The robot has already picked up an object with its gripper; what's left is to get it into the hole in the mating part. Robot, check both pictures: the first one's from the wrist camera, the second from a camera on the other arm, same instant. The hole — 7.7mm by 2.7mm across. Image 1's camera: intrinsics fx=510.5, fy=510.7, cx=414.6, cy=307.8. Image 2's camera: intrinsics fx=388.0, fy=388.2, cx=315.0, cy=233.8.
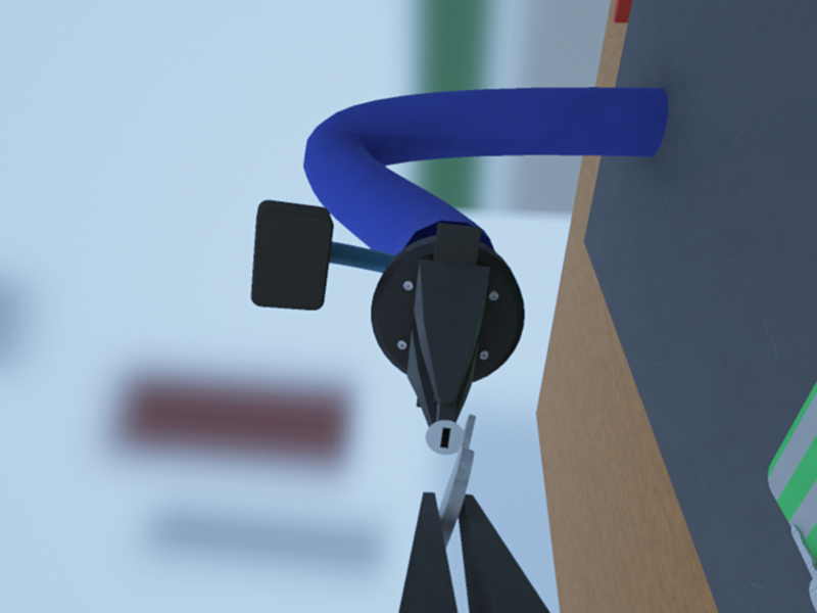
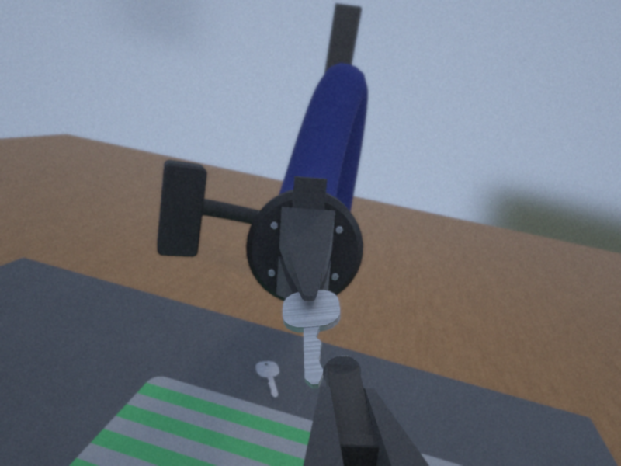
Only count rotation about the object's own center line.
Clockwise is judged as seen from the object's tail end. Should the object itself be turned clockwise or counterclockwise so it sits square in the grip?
Counterclockwise

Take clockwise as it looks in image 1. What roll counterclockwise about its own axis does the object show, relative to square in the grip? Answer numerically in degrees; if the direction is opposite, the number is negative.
-10

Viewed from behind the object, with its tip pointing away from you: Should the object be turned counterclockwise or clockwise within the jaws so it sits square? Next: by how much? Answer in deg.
Counterclockwise, 10°
